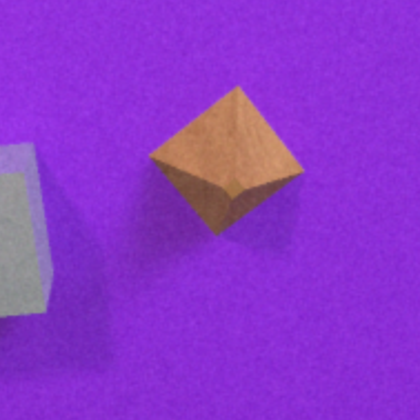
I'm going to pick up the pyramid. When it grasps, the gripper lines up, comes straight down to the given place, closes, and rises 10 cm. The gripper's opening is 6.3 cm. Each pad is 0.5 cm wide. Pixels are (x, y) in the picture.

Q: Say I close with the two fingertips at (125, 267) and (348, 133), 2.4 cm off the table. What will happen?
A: The fingers miss it, and close on air.
